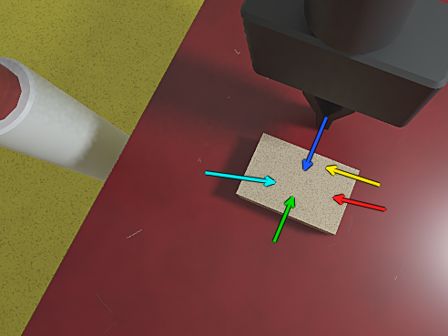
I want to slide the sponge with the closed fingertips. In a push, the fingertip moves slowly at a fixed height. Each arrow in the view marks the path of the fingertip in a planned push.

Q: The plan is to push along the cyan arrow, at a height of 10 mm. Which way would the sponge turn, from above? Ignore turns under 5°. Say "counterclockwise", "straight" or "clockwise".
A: straight
